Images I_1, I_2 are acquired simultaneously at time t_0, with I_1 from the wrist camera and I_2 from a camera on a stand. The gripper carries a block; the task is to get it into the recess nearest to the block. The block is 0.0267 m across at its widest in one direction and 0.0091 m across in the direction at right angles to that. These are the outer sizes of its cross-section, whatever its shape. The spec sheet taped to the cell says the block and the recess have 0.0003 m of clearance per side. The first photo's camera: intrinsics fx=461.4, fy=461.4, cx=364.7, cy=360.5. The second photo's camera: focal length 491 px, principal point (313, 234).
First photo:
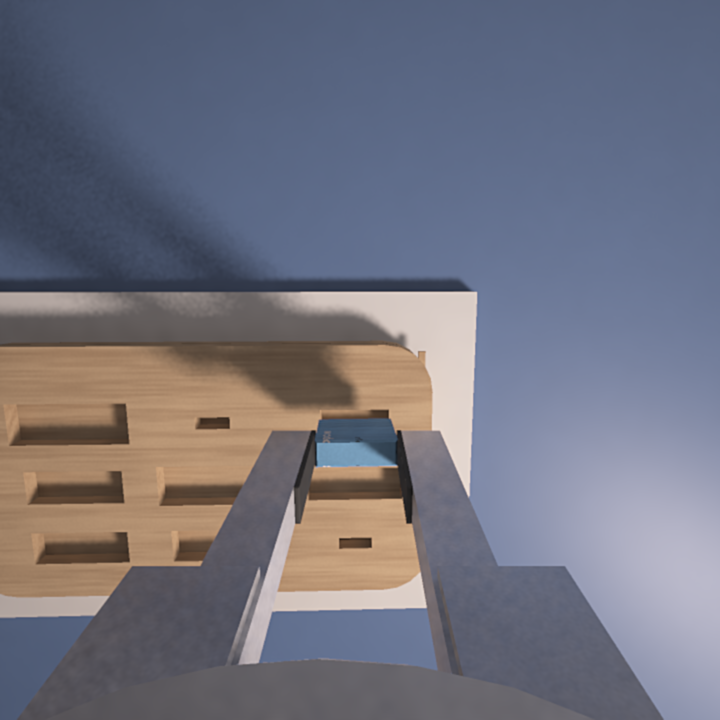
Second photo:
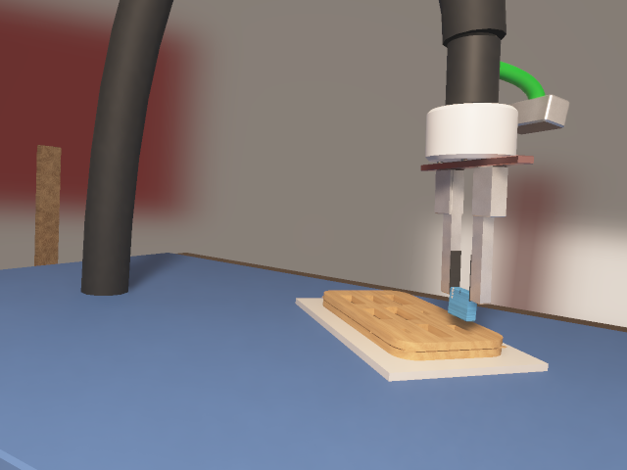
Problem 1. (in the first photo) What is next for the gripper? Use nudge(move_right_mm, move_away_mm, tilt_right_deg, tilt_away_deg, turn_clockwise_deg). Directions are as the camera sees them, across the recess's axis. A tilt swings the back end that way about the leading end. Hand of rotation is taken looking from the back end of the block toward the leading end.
nudge(0.0, 0.2, 0, 0, 0)
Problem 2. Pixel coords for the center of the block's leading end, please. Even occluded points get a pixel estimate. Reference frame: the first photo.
(355, 430)
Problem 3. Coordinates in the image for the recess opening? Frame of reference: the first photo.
(354, 421)
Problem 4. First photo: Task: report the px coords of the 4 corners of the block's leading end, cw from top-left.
(321, 420), (388, 419), (388, 439), (321, 440)
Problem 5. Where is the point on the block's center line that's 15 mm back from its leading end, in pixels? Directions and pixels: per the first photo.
(355, 444)
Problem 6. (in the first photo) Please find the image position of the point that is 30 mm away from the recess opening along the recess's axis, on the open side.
(355, 448)
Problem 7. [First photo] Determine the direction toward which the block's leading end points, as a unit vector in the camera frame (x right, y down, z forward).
[-0.04, -0.17, 0.98]
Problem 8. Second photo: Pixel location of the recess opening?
(459, 329)
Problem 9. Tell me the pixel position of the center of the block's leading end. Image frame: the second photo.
(461, 317)
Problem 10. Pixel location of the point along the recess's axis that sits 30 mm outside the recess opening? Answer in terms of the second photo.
(463, 295)
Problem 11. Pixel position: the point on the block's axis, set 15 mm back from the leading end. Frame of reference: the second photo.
(462, 300)
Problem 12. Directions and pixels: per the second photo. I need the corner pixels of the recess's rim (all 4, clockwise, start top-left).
(445, 325), (455, 325), (474, 334), (464, 334)
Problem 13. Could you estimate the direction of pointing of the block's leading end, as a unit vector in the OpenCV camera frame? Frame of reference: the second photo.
[-0.08, 0.99, 0.10]
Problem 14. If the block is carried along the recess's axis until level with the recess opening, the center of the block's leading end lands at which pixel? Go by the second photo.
(459, 329)
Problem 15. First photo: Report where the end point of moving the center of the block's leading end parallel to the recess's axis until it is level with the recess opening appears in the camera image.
(354, 421)
